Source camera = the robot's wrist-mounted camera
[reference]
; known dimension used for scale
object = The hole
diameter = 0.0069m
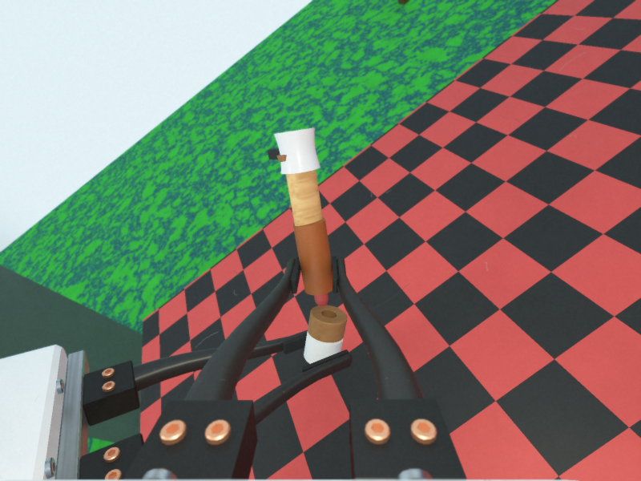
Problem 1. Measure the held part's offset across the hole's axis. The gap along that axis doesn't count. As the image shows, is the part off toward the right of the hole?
No
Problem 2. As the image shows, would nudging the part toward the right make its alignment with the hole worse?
No
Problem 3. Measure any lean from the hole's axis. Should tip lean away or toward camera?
toward
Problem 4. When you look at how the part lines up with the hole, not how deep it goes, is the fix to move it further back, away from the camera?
Yes
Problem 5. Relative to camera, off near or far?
Near
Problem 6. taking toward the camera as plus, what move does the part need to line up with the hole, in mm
-1.5 mm
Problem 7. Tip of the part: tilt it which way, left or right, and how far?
17° to the left
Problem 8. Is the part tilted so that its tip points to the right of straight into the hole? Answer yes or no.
yes
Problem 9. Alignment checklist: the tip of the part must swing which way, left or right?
left
